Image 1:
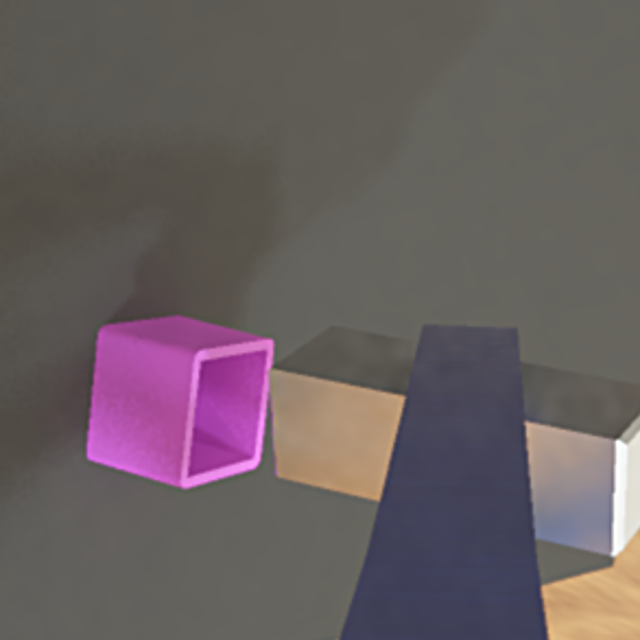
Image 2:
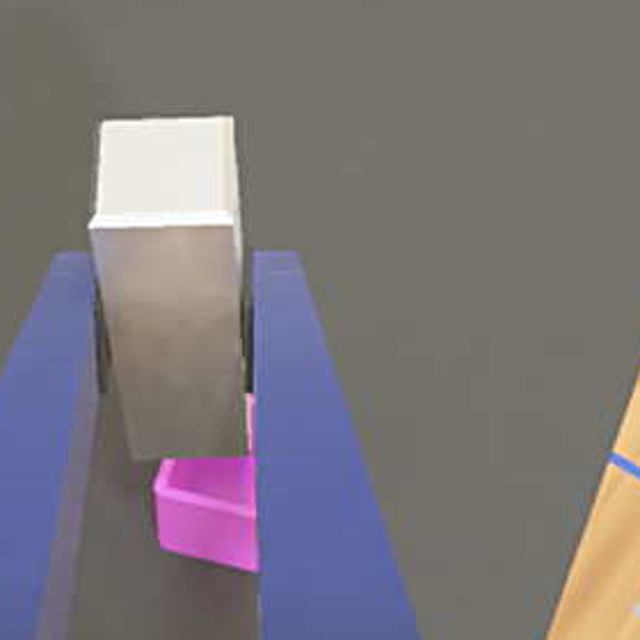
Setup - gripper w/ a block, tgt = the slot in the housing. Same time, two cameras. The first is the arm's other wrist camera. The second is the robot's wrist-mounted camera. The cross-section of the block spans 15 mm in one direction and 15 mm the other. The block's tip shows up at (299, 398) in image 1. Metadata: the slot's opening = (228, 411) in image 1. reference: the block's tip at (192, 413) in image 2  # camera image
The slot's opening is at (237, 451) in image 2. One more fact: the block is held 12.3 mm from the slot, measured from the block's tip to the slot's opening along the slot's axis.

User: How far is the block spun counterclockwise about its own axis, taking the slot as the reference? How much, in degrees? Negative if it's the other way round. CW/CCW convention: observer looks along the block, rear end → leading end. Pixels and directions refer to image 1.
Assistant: 16

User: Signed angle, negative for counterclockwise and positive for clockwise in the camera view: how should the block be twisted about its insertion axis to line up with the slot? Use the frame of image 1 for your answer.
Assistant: 16°

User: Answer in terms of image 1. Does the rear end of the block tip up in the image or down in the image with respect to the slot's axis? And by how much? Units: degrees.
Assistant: up, 3°

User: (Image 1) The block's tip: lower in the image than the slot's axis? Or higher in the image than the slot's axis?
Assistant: higher

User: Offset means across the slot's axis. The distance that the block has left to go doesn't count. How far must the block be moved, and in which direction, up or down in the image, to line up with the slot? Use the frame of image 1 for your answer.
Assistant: 4.1 mm down

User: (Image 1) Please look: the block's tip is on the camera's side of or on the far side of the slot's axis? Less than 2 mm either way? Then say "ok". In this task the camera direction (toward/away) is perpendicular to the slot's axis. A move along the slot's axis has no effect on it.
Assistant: camera's side
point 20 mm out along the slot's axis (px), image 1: (357, 447)
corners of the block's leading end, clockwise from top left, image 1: (267, 370), (323, 332), (328, 424), (274, 466)
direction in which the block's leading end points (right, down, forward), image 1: [-0.91, -0.20, 0.36]
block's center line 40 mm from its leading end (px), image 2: (167, 210)
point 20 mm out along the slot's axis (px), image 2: (236, 369)
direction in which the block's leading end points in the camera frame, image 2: [0.04, 0.60, 0.80]
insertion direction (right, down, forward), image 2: [0.00, 0.58, 0.81]
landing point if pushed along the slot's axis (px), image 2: (194, 462)
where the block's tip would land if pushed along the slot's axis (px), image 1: (219, 377)

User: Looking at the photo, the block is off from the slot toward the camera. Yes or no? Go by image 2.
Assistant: Yes

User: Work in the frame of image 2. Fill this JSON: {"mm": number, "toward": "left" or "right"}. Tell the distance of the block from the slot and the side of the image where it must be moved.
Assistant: {"mm": 5.8, "toward": "right"}

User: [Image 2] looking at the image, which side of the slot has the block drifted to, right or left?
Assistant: left
